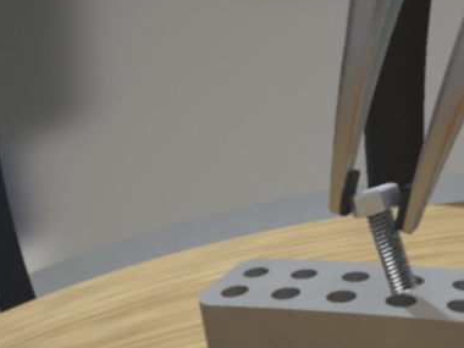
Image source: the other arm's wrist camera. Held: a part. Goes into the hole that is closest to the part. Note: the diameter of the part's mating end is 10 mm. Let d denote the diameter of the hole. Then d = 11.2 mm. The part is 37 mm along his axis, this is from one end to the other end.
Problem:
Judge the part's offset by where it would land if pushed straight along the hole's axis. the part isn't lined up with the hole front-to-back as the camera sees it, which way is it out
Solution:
back, away from the camera

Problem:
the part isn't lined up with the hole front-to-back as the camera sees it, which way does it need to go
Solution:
forward, toward the camera

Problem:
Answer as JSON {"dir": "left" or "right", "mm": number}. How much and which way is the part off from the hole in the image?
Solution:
{"dir": "right", "mm": 0.9}

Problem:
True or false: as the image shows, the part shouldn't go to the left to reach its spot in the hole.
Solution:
False

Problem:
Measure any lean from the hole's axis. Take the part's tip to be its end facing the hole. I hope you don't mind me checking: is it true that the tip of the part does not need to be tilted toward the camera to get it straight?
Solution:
Yes

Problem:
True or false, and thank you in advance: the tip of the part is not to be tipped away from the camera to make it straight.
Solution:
False

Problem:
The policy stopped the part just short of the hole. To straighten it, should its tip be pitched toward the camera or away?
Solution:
Its tip should be pitched away from the camera.

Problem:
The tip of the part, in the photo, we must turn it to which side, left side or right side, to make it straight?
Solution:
left

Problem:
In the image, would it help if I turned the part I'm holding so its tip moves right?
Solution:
No

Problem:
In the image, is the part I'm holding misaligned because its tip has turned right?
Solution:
Yes
